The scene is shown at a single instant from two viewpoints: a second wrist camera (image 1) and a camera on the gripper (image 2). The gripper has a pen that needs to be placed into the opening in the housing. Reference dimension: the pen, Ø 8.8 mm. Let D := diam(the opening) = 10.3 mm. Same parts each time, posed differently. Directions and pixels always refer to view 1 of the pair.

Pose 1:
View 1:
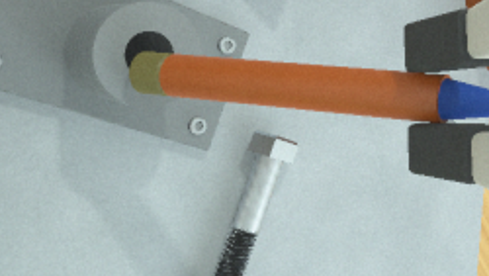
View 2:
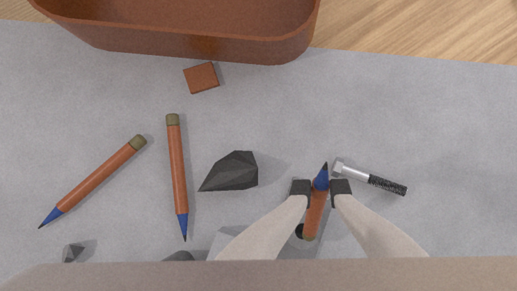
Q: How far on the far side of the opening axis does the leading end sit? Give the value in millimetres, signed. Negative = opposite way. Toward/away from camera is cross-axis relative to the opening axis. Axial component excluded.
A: -1.8
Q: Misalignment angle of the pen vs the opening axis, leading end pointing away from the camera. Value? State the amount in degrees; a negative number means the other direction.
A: -29
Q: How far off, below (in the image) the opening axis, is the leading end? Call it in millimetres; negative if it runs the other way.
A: 3.8

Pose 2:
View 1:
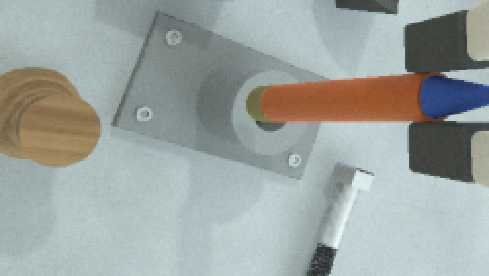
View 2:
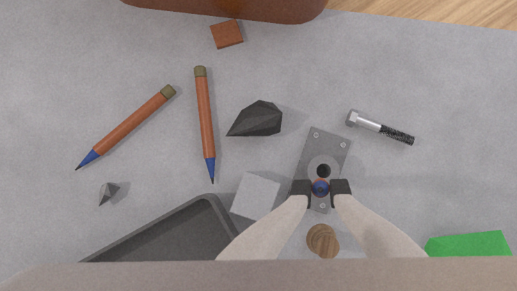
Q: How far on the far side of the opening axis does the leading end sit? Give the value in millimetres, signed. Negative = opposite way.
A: -9.7
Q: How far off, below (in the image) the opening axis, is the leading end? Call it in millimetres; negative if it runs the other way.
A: -1.5

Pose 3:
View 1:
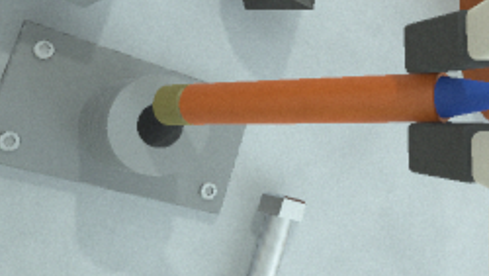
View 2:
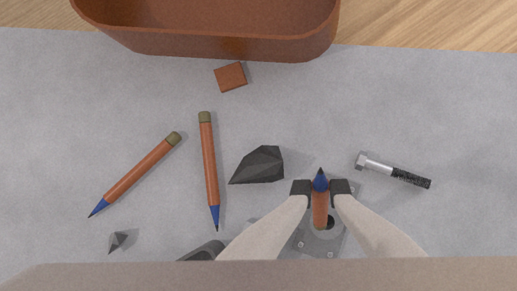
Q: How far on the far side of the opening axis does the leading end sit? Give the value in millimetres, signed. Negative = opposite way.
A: -0.7
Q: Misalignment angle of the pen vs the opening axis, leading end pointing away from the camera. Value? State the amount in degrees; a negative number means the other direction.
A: -23
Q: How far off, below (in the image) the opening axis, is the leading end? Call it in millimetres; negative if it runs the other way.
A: -4.4

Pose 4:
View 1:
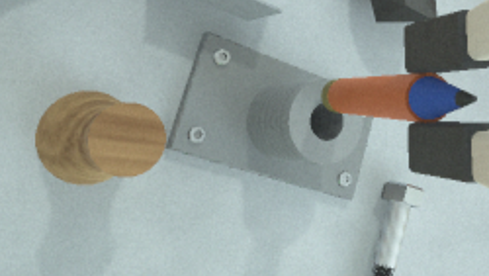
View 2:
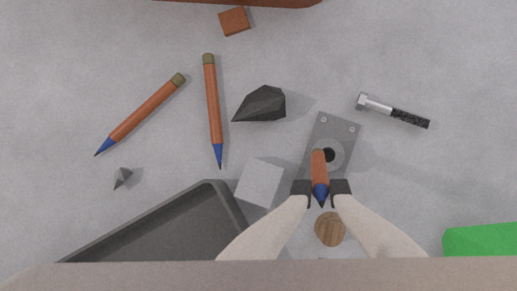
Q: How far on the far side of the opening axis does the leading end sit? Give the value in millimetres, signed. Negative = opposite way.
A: 0.3
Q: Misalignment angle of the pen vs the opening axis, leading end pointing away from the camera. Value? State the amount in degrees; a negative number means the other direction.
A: 19
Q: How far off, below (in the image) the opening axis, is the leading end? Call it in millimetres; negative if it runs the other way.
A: -6.7

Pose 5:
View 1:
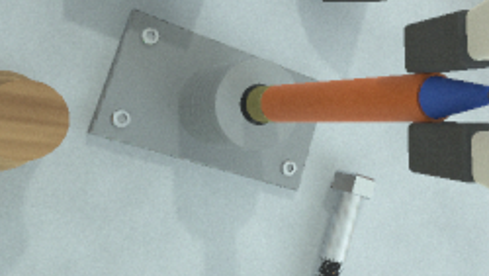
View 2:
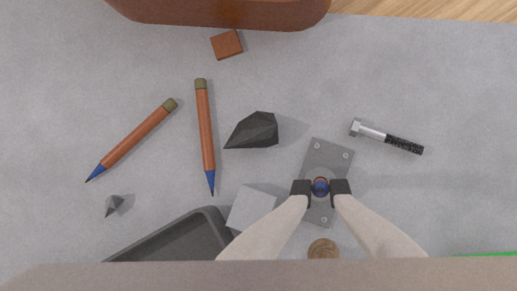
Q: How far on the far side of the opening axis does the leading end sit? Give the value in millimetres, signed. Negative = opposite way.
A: 0.0
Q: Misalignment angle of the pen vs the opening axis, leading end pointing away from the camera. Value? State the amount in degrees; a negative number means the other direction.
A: 0
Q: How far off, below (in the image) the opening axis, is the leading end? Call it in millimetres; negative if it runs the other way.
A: 0.0

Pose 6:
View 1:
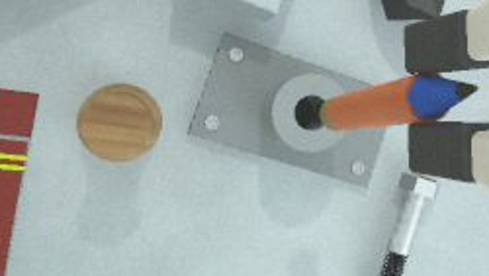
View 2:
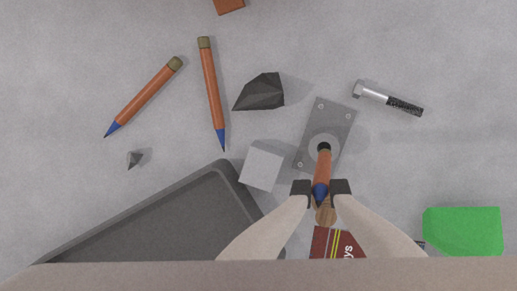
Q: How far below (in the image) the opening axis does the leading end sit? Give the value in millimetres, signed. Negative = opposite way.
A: 0.3
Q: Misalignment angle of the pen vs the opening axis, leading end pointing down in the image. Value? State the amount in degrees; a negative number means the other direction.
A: 3
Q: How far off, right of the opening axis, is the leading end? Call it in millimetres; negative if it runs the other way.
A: 1.5
